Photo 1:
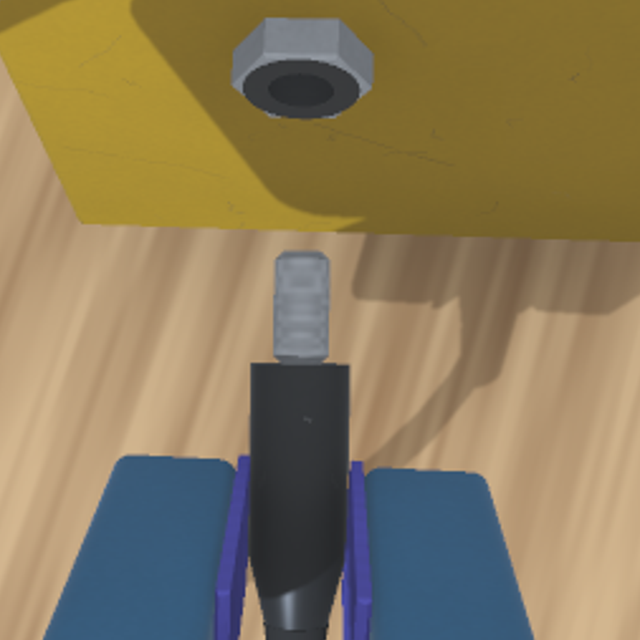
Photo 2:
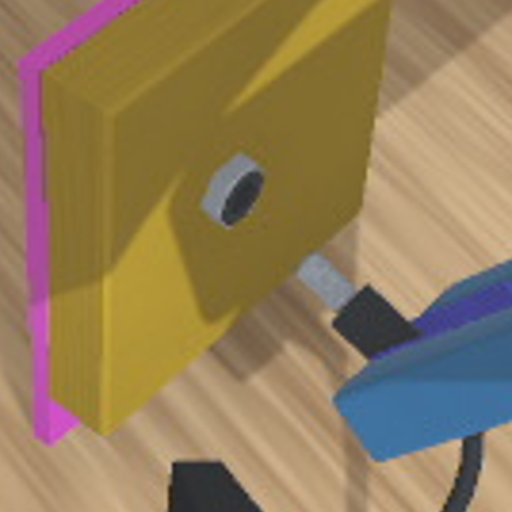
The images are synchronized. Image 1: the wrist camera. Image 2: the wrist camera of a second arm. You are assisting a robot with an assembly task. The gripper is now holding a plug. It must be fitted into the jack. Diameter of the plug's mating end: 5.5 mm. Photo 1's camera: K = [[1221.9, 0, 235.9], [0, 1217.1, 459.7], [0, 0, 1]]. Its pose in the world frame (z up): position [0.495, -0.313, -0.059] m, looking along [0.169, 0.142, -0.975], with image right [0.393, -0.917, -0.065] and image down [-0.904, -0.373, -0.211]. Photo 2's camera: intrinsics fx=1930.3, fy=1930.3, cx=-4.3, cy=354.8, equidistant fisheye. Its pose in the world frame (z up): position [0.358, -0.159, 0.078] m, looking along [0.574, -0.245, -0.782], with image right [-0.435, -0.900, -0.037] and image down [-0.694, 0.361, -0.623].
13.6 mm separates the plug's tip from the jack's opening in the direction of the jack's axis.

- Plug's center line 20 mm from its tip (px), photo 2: [387, 339]
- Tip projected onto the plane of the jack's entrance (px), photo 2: [242, 221]
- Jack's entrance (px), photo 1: [301, 90]
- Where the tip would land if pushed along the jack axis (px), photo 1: [309, 124]
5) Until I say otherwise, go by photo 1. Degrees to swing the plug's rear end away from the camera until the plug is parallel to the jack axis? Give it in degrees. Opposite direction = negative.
-18
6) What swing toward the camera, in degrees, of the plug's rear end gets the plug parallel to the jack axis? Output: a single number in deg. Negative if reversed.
18
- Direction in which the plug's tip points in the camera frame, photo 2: [-0.71, -0.68, 0.18]
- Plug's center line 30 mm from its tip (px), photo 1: [297, 552]
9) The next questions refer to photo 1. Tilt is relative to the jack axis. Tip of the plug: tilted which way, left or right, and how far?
2° to the left
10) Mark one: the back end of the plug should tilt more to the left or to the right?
left
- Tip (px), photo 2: [303, 261]
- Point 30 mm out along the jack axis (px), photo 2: [379, 287]
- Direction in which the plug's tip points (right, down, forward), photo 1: [0.01, -0.99, -0.10]
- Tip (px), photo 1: [302, 251]
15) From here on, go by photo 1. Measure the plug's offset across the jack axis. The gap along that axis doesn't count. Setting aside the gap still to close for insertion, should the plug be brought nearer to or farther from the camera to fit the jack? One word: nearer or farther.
nearer
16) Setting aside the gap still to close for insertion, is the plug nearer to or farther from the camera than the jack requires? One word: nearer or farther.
farther
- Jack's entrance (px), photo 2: [242, 197]
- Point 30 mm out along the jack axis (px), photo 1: [284, 393]
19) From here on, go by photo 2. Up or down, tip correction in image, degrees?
Down 10°
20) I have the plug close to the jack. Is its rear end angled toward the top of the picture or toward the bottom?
Bottom
